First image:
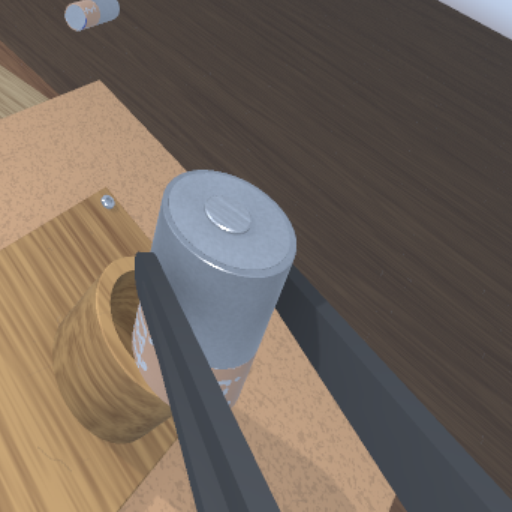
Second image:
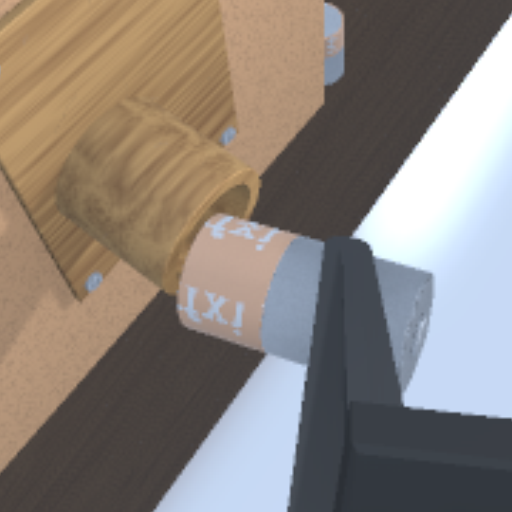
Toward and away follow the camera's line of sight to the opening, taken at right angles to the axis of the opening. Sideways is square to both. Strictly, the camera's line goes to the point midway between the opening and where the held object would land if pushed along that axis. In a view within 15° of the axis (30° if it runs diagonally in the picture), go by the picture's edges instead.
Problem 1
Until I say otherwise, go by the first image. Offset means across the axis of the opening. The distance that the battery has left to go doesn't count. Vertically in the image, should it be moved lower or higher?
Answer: Higher

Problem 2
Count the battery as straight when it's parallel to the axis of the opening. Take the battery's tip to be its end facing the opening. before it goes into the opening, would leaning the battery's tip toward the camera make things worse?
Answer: no

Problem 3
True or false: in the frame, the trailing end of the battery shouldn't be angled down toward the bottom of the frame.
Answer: False

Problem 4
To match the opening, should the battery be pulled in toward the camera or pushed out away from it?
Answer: Pushed out

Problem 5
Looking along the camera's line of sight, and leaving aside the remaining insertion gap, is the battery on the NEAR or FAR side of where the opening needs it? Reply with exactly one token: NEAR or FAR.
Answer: NEAR
